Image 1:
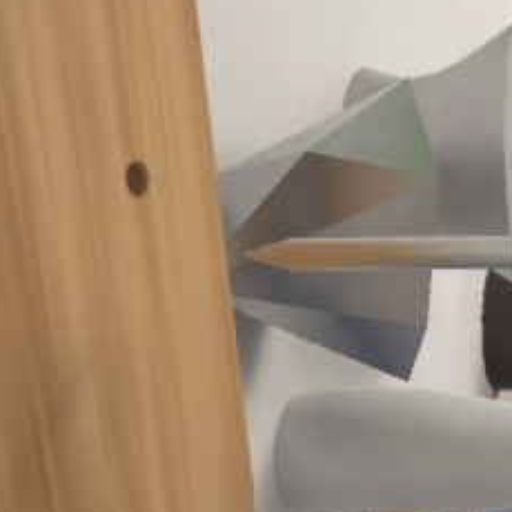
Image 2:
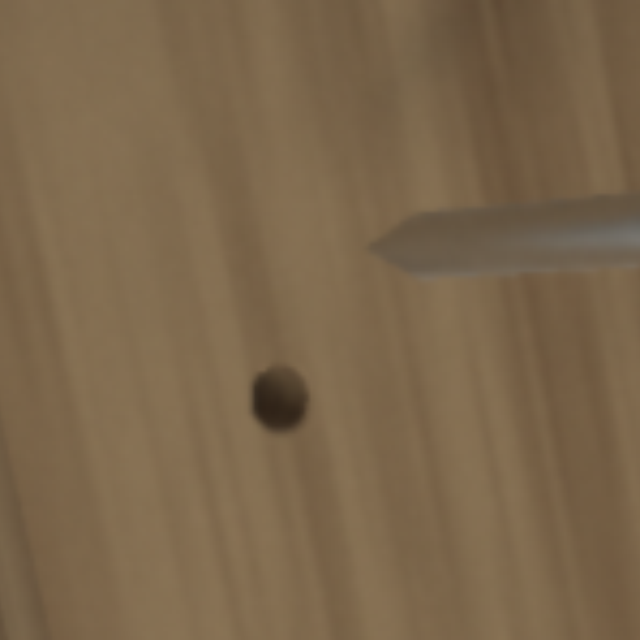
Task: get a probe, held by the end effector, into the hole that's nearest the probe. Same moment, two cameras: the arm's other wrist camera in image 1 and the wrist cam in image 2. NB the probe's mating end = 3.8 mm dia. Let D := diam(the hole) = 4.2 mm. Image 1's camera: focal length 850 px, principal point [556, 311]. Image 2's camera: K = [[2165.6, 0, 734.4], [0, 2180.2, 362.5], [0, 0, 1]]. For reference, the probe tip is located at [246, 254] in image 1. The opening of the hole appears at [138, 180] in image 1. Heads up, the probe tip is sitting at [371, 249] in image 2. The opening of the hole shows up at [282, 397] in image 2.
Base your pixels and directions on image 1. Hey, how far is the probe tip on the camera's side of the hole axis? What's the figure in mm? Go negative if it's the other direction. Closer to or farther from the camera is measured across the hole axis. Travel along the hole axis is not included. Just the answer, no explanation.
-0.2

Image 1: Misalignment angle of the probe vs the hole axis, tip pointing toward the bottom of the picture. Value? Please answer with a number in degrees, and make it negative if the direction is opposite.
0
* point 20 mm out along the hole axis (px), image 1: [299, 176]
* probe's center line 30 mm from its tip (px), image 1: [495, 252]
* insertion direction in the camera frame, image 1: [-0.99, 0.00, 0.12]
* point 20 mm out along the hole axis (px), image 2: [455, 401]
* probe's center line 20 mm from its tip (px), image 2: [572, 234]
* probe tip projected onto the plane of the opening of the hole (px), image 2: [265, 257]
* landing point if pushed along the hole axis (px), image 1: [144, 255]
